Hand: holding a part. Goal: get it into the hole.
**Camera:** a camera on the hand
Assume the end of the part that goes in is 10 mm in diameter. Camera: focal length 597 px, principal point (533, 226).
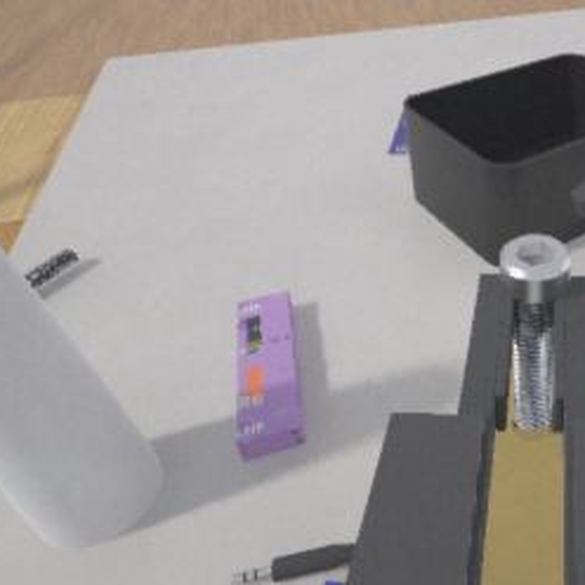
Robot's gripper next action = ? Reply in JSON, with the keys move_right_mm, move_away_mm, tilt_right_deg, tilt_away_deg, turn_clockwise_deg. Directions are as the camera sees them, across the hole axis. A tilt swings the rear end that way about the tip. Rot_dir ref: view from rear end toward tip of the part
{"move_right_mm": 0.0, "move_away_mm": 0.0, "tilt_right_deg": 0, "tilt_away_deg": 0, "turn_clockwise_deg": 0}
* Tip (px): (532, 417)
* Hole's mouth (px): (532, 423)
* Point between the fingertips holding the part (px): (534, 292)
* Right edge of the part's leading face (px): (550, 417)
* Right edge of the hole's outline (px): (552, 424)
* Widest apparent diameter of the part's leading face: 36 px
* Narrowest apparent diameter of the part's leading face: 30 px
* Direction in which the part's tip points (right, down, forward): [-0.01, 0.81, 0.58]
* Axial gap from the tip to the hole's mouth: 2.8 mm
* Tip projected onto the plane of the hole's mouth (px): (532, 423)
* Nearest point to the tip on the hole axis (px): (532, 417)
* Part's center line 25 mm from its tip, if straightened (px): (533, 353)
